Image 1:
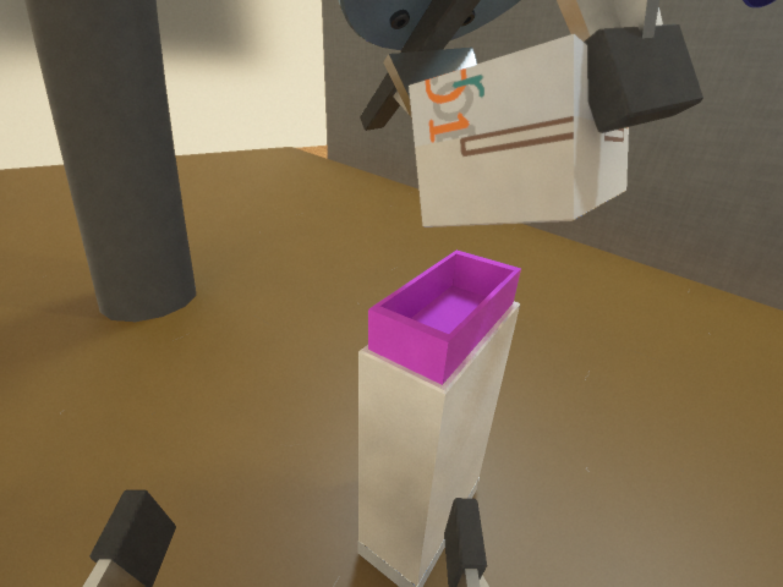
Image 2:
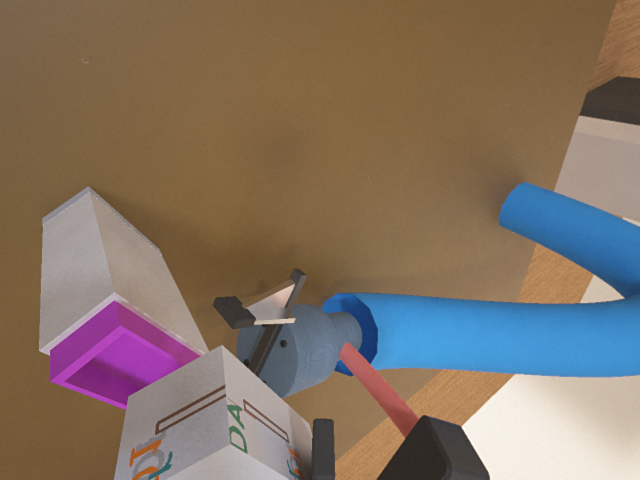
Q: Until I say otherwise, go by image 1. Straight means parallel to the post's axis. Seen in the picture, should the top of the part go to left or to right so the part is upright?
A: right
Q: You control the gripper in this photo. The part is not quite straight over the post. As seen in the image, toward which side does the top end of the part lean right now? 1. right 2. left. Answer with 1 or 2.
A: 2
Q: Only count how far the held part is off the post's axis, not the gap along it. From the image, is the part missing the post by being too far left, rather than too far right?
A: No
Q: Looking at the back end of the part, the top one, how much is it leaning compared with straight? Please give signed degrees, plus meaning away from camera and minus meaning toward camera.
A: +11°
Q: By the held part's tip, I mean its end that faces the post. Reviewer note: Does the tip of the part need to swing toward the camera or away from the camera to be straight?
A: The tip needs to swing 11° away from the camera.
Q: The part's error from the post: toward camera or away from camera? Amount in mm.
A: Toward camera, 11 mm.
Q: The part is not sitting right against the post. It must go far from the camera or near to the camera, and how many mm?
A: Far from the camera, by 11 mm.
